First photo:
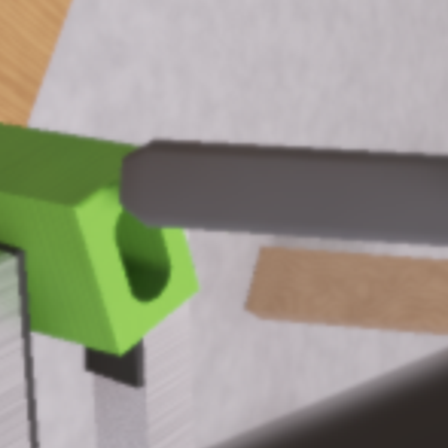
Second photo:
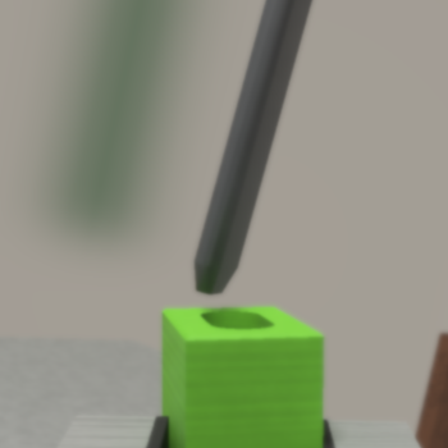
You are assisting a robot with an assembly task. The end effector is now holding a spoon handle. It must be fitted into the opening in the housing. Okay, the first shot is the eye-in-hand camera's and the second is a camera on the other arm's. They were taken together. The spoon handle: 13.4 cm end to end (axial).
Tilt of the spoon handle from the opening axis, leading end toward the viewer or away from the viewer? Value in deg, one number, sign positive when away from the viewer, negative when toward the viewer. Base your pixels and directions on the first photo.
-14
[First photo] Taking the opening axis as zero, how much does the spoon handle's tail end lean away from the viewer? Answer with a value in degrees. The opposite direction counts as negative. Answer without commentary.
14
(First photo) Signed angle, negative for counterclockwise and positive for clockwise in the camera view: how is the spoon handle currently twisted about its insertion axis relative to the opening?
28°
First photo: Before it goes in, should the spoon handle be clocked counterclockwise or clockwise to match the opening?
counterclockwise
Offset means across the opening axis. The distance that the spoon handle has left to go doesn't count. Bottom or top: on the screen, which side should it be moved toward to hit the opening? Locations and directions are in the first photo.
bottom
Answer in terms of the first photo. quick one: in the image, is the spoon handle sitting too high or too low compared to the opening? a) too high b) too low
a
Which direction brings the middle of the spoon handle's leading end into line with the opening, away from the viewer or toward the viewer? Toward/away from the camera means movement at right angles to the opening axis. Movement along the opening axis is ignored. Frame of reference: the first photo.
Away
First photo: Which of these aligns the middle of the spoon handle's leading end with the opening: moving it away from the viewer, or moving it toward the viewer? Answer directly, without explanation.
Away
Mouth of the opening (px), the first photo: [143, 251]
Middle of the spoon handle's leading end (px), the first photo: [125, 181]
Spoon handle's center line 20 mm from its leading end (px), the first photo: [264, 189]
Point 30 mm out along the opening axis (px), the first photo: [316, 287]
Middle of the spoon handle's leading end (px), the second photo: [209, 291]
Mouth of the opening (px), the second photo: [236, 319]
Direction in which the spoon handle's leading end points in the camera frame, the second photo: [-0.27, 0.96, 0.06]
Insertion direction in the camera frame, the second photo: [-0.01, 1.00, 0.06]
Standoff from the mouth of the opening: 2.1 mm
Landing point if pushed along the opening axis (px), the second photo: [209, 306]
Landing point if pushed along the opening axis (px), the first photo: [113, 178]
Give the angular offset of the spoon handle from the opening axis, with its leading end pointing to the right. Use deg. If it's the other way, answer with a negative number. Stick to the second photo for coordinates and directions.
-15
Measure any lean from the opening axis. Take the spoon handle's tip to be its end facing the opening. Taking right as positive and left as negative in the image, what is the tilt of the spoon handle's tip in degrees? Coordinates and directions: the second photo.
-15°
